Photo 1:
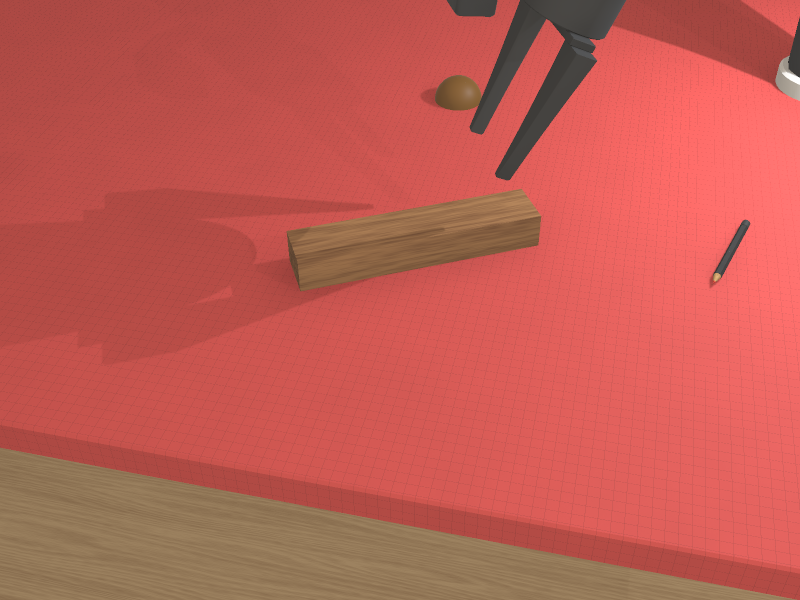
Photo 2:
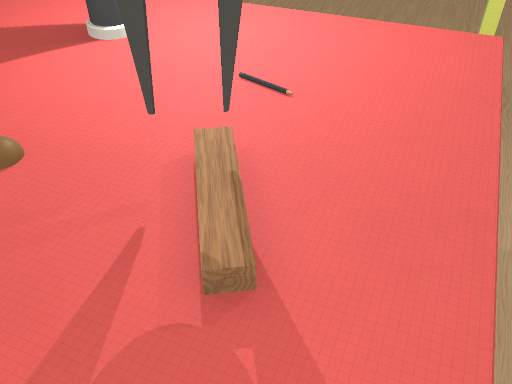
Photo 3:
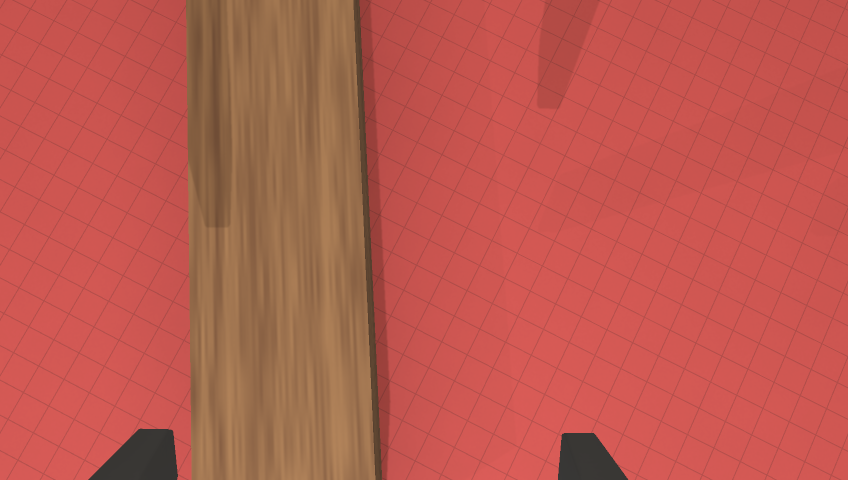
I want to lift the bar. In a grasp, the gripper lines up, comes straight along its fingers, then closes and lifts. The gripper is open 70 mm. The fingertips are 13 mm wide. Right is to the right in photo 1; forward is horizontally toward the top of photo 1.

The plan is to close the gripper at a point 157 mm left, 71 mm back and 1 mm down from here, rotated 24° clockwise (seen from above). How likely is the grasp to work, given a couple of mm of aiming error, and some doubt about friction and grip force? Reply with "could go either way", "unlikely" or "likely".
unlikely
